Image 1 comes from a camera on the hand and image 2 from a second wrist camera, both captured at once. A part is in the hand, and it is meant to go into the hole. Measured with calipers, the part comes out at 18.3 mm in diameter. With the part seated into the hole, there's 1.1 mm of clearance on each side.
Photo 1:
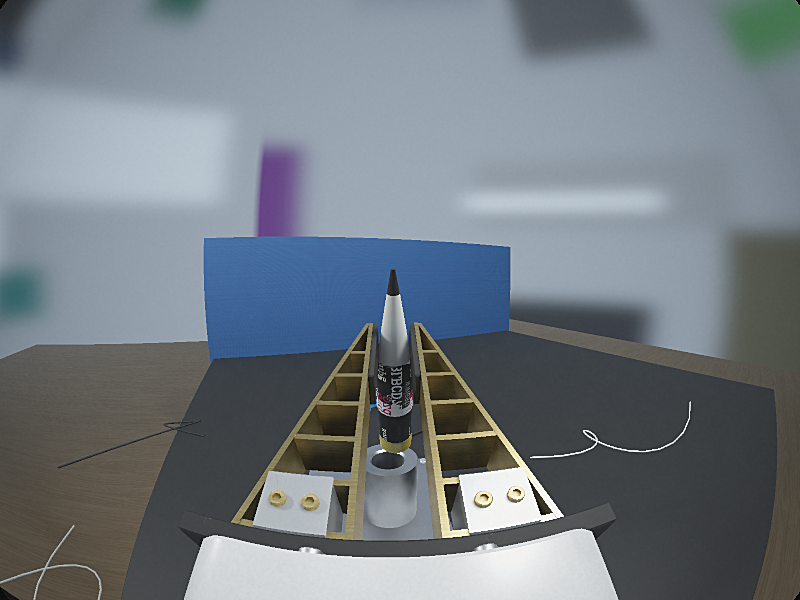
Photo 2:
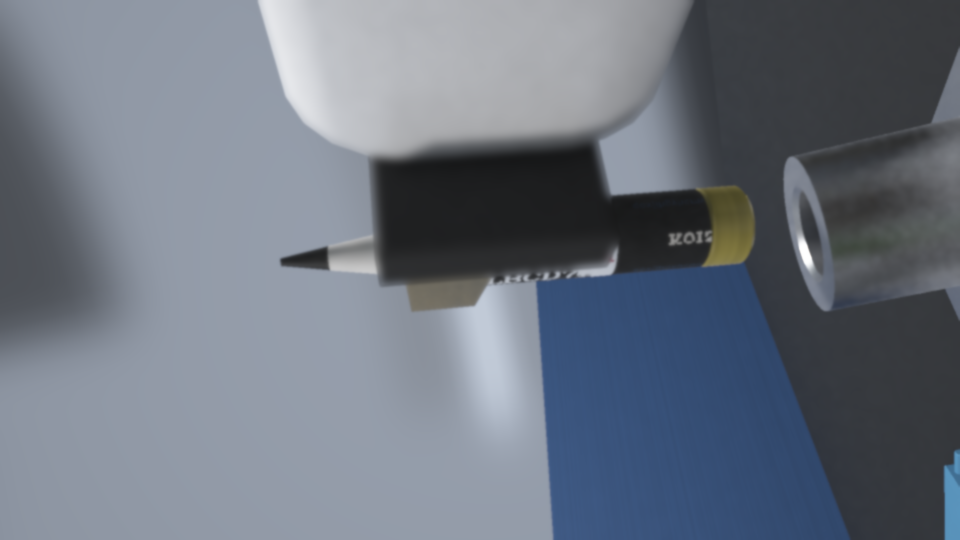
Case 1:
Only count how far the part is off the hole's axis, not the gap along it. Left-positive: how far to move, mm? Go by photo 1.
5 mm
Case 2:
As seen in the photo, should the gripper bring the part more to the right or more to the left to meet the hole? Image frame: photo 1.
It should bring it more to the left.
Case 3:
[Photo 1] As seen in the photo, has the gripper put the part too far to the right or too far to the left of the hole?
It has put it too far to the right.
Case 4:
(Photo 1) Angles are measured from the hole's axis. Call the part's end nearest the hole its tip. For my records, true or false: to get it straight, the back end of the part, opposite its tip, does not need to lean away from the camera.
False
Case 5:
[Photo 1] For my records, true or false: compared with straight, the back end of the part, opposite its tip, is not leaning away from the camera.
True
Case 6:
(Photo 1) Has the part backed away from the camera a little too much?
No
